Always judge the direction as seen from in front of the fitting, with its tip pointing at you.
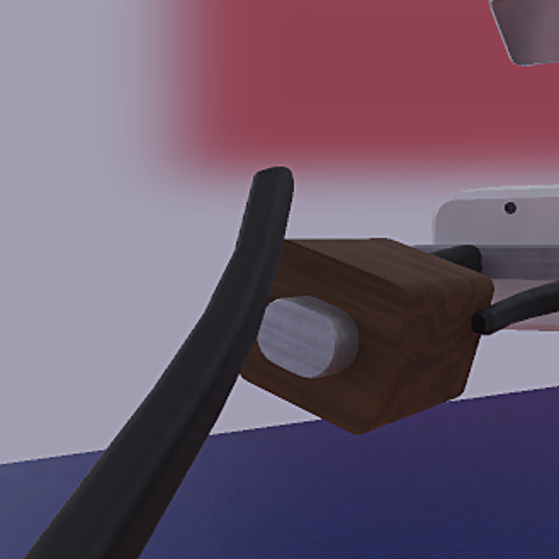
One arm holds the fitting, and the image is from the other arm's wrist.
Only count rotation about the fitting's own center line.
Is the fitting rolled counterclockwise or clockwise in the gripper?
Clockwise
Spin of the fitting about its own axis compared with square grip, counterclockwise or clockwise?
Clockwise
